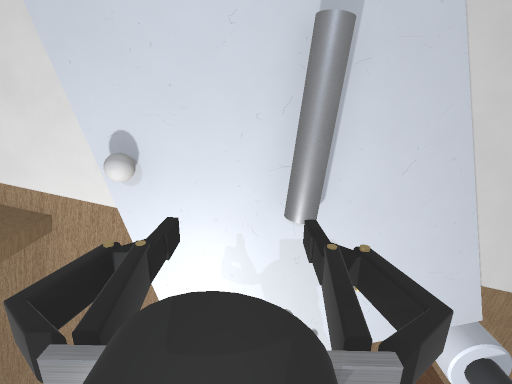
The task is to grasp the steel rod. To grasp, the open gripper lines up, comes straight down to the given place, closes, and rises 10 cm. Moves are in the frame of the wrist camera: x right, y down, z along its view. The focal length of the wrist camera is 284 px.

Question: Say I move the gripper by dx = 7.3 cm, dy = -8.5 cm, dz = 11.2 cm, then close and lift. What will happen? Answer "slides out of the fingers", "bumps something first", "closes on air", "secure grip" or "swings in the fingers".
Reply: closes on air
